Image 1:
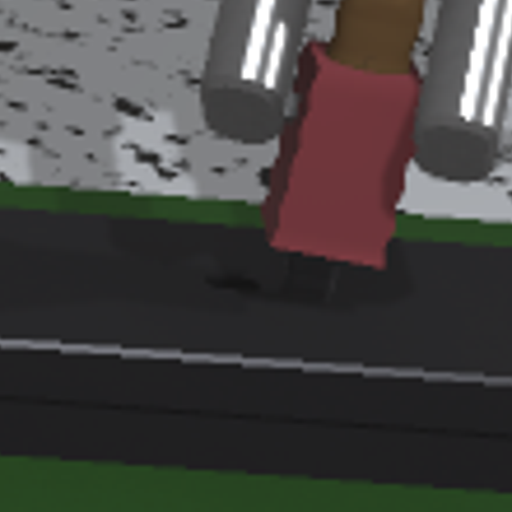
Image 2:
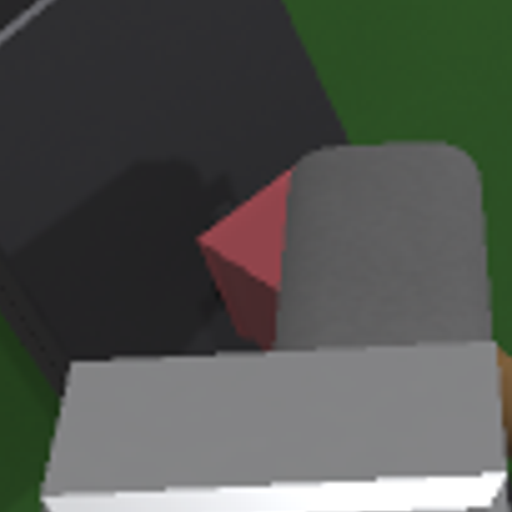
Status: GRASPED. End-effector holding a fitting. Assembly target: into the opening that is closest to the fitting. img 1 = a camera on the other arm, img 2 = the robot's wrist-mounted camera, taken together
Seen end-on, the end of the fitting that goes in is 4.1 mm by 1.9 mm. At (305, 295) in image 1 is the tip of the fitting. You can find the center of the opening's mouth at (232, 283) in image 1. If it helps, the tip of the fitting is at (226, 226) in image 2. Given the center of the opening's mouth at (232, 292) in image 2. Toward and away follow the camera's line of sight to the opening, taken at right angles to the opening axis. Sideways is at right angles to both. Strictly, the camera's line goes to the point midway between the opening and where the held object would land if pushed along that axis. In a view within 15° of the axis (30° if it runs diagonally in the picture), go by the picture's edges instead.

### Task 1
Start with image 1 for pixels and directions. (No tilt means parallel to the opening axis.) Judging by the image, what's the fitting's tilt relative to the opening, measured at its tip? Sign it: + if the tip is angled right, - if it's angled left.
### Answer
-4°
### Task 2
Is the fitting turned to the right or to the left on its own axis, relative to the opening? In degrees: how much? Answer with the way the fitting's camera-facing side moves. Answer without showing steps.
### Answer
Left, 6°
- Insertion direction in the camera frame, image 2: [-0.66, -0.25, 0.71]
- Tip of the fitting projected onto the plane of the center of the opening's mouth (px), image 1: (304, 299)
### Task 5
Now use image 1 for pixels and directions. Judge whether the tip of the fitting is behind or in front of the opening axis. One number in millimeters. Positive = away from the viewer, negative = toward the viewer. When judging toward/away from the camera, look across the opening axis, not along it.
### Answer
-0.4
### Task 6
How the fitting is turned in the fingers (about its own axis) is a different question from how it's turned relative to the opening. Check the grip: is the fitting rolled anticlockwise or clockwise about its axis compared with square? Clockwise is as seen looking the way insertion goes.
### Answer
Anticlockwise
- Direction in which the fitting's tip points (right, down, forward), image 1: [-0.16, 0.92, 0.35]
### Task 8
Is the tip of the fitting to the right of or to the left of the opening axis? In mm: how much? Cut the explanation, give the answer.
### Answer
Right, 5.9 mm
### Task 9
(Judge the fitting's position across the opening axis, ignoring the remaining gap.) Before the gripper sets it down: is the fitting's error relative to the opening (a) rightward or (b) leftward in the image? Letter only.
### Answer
a
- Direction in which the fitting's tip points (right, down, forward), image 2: [-0.61, -0.21, 0.76]
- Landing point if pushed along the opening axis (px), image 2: (224, 224)
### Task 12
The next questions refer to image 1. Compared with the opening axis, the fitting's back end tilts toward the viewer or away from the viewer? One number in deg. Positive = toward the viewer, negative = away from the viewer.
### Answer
-3
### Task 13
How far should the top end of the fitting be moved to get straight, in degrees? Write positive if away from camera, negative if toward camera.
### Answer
-3°
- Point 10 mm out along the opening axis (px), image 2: (317, 349)
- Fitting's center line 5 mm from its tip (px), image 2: (265, 250)
